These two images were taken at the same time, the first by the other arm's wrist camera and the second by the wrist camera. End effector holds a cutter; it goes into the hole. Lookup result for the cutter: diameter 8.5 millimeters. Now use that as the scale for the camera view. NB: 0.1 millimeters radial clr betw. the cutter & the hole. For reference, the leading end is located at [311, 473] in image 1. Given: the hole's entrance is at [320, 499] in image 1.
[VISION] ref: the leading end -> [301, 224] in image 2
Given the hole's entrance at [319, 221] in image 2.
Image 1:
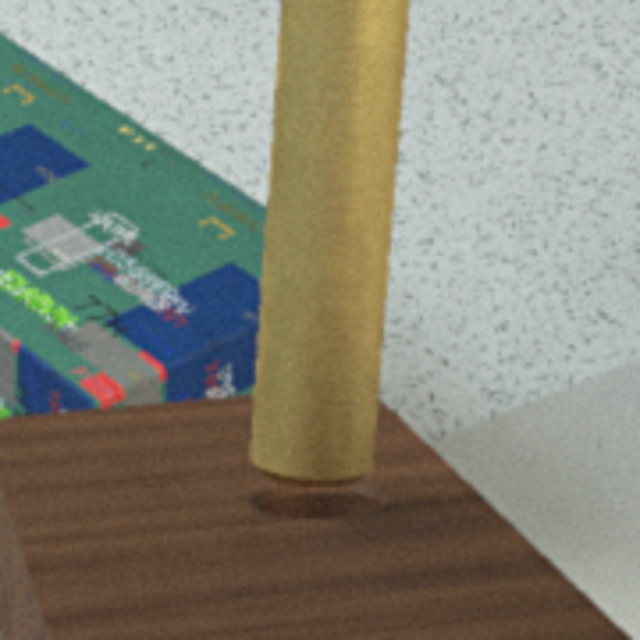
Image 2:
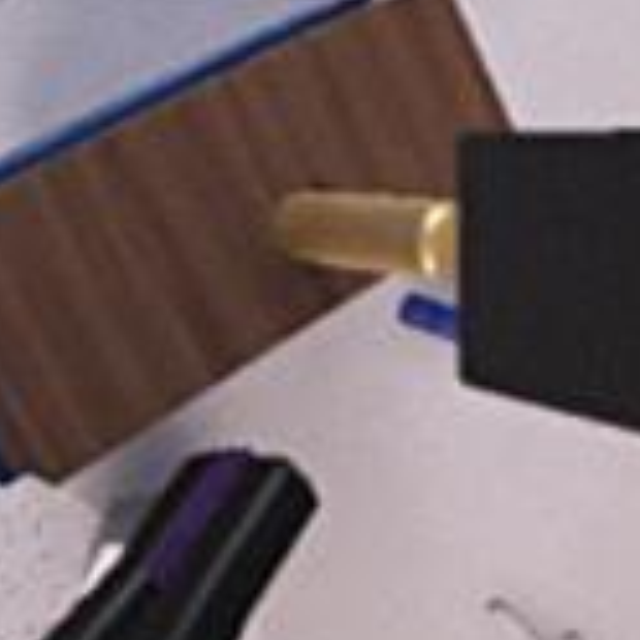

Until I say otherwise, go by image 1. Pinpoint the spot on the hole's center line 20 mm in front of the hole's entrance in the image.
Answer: [307, 220]

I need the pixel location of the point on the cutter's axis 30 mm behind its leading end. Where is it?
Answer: [342, 36]

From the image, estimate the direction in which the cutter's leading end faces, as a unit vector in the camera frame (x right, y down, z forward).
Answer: [-0.06, 0.96, 0.27]

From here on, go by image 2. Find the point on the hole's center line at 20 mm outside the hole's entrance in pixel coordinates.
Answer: [400, 209]

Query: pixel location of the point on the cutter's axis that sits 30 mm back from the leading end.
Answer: [433, 239]

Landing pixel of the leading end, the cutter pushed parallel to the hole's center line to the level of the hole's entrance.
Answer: [290, 226]

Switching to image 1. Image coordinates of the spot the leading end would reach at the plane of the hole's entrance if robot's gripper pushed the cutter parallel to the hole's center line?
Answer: [313, 515]

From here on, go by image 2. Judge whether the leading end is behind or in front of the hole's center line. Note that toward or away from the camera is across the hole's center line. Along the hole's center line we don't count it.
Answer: in front

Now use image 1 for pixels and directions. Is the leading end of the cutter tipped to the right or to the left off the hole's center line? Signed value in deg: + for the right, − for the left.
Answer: -6.6

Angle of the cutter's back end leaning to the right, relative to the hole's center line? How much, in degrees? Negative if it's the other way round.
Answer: 6.6
